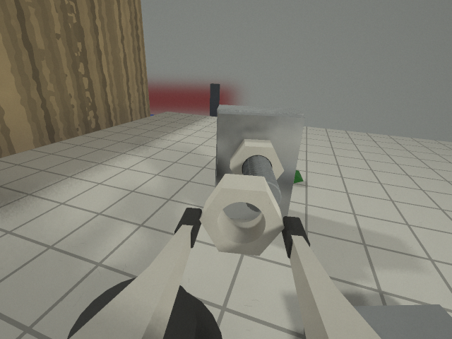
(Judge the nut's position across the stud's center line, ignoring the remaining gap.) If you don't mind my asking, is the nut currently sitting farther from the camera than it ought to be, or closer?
closer
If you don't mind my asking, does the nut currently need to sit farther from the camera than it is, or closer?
farther
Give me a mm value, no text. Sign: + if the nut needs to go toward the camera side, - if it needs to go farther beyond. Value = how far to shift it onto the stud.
-2.2
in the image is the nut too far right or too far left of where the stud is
too far left
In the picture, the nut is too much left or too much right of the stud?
Too much left
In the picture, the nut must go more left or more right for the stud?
More right
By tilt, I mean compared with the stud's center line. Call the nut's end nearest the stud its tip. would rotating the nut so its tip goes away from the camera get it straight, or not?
no
